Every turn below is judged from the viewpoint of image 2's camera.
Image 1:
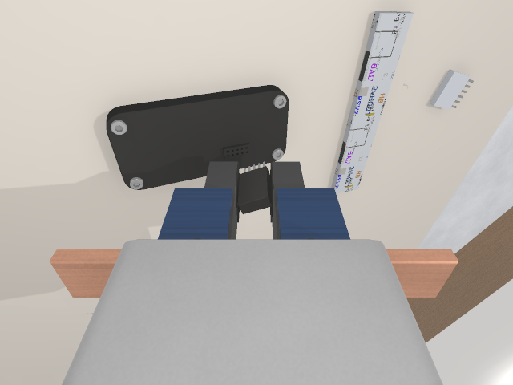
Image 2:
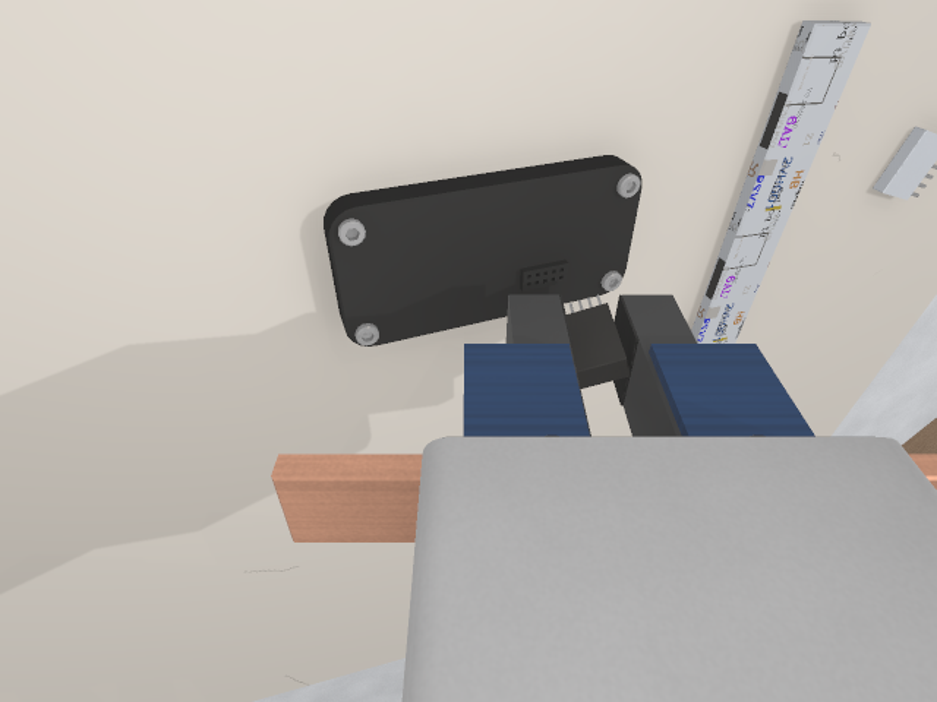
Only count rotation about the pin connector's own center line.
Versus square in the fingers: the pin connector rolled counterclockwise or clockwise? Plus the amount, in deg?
20.4° counterclockwise
